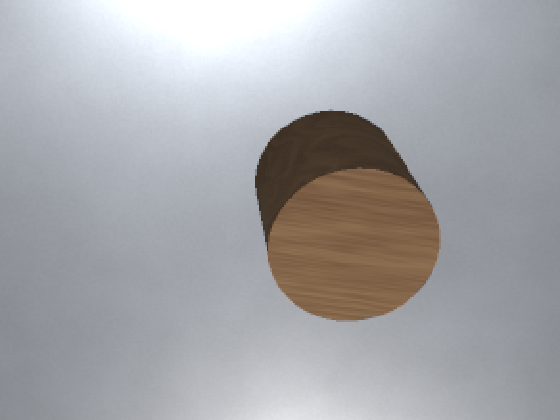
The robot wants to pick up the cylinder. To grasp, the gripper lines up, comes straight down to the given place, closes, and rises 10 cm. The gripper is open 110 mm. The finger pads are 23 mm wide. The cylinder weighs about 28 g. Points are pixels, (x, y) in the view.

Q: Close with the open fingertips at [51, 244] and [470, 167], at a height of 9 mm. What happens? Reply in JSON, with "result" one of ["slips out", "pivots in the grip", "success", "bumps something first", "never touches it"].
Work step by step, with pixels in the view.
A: Way in: clear.
The fingers overlap it by 31 mm from their tips.
Width at the pads: 38 mm
Once gripped, the pads press on it head-on.
Weight: about 28 g
Center of mass: [339, 210], 0 mm horizontally from the middle of where it's gripped
The pads can hold that.
Answer: {"result": "success"}
